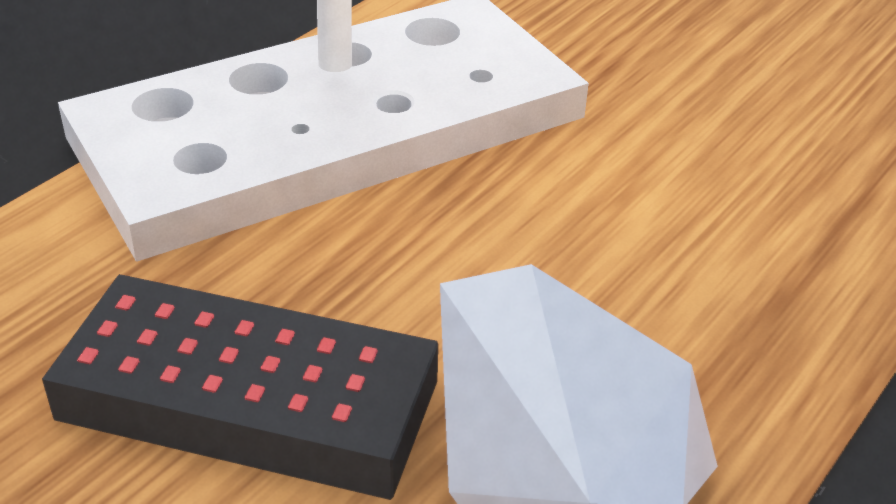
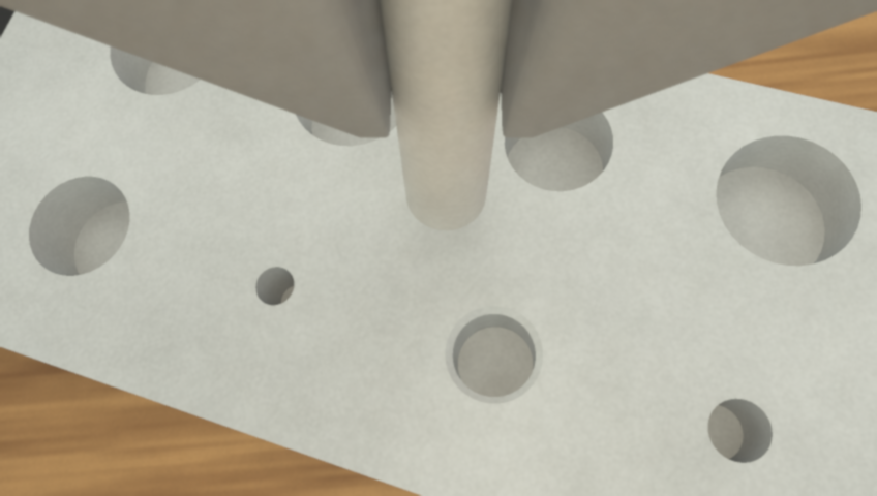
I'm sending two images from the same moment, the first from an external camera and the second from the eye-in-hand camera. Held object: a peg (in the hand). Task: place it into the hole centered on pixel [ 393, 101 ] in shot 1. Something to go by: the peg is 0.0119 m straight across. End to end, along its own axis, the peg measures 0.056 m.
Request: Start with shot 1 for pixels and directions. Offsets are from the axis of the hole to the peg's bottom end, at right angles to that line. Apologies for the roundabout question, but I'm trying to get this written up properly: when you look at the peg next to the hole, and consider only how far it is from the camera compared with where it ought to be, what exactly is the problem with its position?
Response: It's too far from the camera
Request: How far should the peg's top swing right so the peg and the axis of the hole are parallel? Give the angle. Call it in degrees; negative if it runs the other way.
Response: -1.3
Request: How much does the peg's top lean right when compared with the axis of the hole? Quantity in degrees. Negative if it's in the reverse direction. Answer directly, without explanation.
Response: 1.3
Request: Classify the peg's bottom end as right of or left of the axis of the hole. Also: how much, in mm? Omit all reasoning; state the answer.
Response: left, 20 mm
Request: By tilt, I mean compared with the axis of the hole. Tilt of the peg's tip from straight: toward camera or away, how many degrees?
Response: Toward, 5.9°
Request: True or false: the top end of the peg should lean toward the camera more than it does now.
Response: True
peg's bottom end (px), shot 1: (335, 64)
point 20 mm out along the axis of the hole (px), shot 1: (393, 52)
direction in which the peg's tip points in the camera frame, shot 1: [-0.04, 0.82, 0.57]
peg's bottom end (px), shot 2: (446, 193)
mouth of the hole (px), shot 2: (493, 353)
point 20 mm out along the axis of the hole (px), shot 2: (490, 331)
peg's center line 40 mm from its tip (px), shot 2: (446, 15)
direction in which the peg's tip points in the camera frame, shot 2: [0.00, 0.34, 0.94]
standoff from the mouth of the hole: 8 mm
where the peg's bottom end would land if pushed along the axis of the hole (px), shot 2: (450, 211)
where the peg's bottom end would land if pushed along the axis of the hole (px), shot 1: (336, 84)
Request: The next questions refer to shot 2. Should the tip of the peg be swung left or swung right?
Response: It should be swung right.
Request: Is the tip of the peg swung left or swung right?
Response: It's swung left.
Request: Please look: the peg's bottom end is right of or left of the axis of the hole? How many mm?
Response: left, 6 mm
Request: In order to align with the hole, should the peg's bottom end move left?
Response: no
